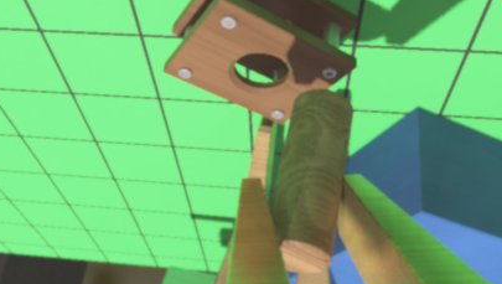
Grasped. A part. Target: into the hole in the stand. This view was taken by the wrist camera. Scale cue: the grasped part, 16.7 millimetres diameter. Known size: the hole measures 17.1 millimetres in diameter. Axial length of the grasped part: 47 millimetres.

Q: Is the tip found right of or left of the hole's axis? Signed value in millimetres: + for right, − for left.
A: 19

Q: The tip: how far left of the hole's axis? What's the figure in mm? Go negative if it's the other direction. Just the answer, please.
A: -19

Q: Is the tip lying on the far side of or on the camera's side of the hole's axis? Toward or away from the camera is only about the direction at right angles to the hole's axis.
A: Camera's side

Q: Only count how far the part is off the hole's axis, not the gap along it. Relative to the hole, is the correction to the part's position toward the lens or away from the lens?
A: Away from the lens

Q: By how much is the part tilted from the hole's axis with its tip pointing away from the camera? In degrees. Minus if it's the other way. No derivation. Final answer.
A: 2

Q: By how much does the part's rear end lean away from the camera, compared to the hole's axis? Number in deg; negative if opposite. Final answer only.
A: -2

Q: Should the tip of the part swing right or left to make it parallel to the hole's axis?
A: Left

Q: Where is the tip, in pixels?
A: (323, 105)

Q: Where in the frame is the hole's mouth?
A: (261, 75)

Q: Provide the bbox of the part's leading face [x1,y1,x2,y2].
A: [297, 88, 350, 121]

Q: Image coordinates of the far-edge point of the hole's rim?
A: (260, 92)

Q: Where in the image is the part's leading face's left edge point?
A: (298, 101)

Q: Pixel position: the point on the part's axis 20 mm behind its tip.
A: (312, 166)

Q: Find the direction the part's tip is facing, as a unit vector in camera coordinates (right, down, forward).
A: [0.22, -0.84, 0.49]

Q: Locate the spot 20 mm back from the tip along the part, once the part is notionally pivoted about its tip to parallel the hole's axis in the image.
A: (320, 168)

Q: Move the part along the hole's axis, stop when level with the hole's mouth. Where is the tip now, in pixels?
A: (326, 60)
